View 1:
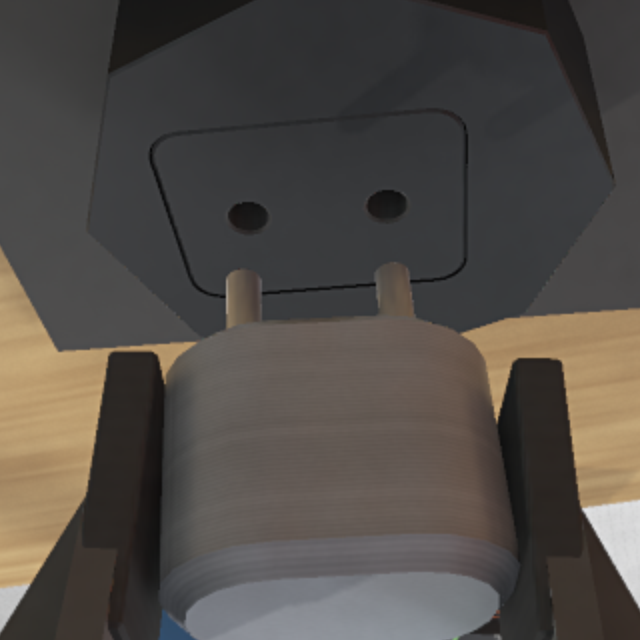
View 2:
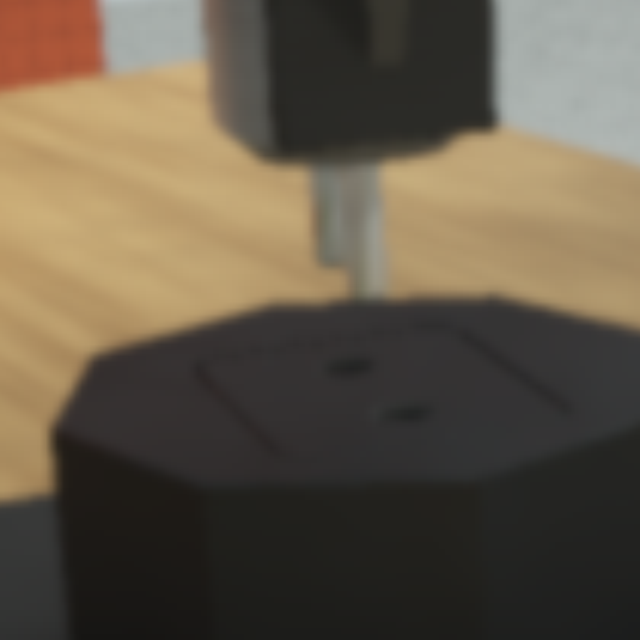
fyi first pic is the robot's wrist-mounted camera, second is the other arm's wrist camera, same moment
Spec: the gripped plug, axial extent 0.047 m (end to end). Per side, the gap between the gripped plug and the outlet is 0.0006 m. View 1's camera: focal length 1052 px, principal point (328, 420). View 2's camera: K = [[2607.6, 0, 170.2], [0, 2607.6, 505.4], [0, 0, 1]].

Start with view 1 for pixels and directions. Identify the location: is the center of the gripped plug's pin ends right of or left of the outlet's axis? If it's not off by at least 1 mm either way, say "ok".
ok

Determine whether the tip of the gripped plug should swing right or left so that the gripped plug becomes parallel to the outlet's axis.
right

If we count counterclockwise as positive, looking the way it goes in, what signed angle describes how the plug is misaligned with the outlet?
-7°

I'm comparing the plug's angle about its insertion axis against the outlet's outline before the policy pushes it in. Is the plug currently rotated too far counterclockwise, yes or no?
No.

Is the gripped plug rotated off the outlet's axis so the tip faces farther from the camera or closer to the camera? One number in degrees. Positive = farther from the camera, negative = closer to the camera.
0

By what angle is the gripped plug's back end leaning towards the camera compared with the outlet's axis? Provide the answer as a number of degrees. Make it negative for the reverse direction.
0

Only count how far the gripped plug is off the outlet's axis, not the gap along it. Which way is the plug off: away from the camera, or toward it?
toward

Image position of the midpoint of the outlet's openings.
(317, 212)

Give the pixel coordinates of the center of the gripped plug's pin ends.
(317, 274)

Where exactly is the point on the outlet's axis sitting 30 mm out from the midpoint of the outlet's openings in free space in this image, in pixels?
(318, 395)

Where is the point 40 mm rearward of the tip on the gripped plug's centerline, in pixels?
(338, 559)

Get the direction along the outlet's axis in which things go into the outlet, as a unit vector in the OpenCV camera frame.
[-0.01, -0.84, 0.54]

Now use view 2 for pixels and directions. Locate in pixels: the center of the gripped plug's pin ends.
(350, 280)

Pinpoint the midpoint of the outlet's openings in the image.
(373, 388)

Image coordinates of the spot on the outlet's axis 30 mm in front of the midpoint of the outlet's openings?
(359, 119)

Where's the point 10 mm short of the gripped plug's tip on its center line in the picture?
(344, 189)

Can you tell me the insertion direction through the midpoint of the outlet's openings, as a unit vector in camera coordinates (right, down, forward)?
[0.08, 0.94, 0.34]

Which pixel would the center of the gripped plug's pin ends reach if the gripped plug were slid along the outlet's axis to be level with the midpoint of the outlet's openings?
(356, 390)

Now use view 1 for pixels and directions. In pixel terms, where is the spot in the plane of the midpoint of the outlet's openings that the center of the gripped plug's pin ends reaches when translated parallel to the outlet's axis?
(317, 202)
